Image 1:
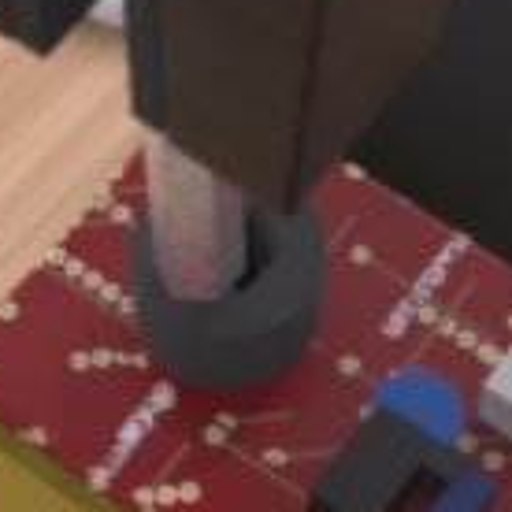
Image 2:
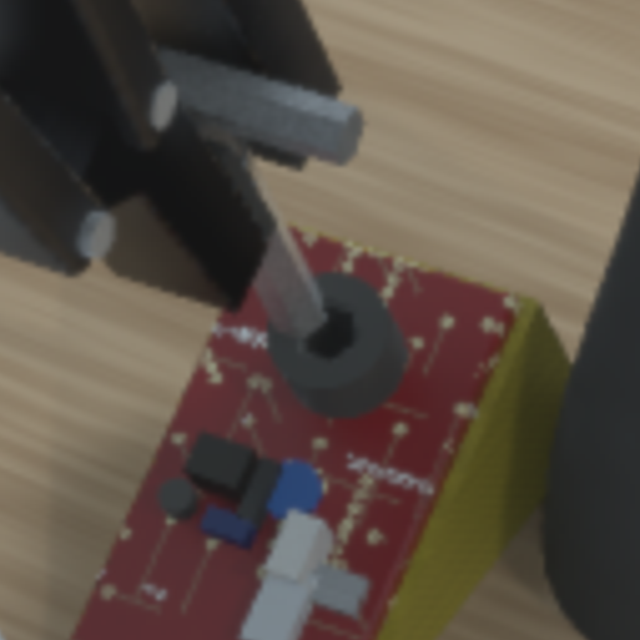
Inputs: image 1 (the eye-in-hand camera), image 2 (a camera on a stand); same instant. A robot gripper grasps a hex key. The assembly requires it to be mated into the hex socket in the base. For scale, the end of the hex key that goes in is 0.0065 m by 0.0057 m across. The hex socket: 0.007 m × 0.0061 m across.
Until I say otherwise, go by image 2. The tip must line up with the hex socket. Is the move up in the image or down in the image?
Down
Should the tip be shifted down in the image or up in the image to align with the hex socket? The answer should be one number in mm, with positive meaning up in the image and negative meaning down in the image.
-1.5
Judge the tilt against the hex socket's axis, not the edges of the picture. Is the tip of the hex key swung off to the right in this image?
No.
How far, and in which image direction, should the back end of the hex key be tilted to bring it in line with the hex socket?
2° to the left
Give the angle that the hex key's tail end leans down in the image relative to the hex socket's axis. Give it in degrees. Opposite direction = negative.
-1
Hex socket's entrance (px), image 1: [227, 248]
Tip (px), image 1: [199, 267]
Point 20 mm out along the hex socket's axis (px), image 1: [226, 105]
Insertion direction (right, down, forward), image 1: [0.00, 0.49, 0.87]
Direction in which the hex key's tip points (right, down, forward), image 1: [0.01, 0.53, 0.85]
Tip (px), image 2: [300, 315]
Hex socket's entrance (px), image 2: [327, 330]
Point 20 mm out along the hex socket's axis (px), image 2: [282, 257]
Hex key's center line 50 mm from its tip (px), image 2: [197, 110]
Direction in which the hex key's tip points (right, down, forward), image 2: [0.29, 0.53, 0.80]
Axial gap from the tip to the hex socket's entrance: 1.6 mm
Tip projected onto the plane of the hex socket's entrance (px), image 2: [303, 321]
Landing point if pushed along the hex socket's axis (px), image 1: [200, 277]
